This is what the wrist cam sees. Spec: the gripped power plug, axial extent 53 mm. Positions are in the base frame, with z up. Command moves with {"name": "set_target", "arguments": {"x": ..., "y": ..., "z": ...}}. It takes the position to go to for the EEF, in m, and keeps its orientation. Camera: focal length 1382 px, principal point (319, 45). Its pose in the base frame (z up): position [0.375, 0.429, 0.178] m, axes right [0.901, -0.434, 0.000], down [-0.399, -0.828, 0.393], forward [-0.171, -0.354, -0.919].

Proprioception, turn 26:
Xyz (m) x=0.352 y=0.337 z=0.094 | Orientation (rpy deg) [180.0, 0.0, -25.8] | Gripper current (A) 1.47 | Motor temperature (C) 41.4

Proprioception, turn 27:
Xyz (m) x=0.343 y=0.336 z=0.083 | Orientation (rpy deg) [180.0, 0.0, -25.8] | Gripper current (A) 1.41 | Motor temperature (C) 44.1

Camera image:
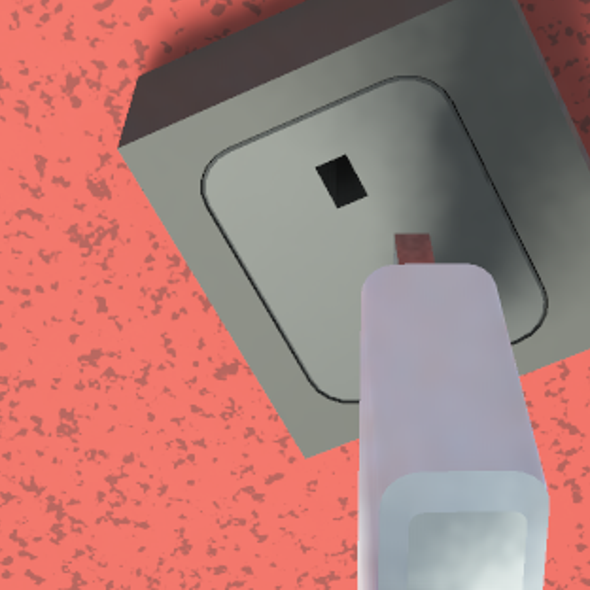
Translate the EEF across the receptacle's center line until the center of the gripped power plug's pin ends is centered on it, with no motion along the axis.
{"name": "set_target", "arguments": {"x": 0.341, "y": 0.338, "z": 0.083}}
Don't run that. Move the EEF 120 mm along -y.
{"name": "set_target", "arguments": {"x": 0.343, "y": 0.216, "z": 0.083}}
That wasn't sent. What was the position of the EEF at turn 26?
x=0.352 y=0.337 z=0.094
